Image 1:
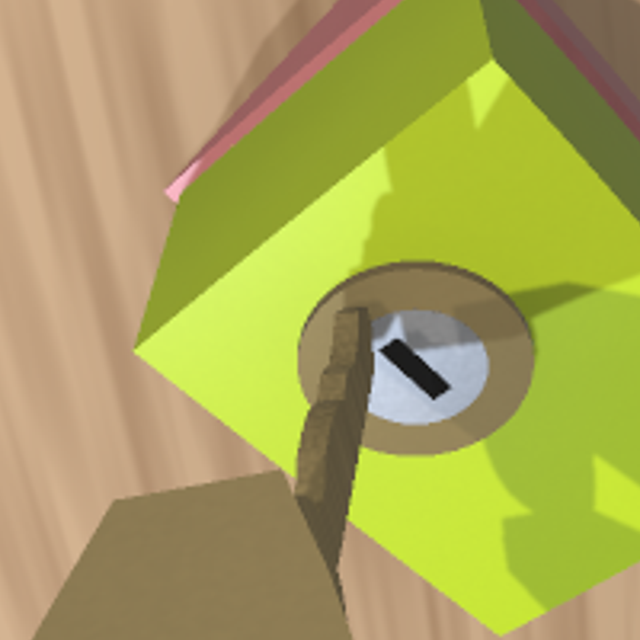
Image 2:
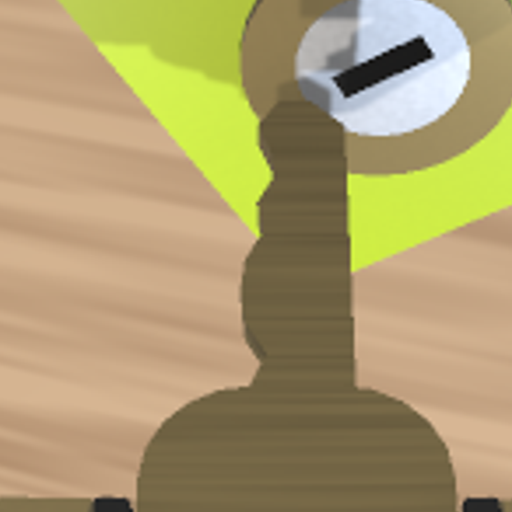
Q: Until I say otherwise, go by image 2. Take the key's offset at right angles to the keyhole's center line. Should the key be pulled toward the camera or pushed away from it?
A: pulled

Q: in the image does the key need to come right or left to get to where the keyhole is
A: right

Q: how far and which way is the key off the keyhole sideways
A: 7.3 mm left

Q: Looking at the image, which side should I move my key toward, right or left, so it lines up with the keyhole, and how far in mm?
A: Right, 7.3 mm

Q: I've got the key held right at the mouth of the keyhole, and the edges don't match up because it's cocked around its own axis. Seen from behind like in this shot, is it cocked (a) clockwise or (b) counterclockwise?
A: a

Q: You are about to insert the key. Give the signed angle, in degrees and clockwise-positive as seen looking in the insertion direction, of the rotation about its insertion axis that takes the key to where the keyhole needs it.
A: -31°

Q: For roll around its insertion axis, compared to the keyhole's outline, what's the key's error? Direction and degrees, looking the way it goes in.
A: Clockwise 31°

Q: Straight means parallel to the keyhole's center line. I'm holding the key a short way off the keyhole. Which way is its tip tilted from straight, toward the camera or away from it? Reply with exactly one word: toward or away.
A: toward
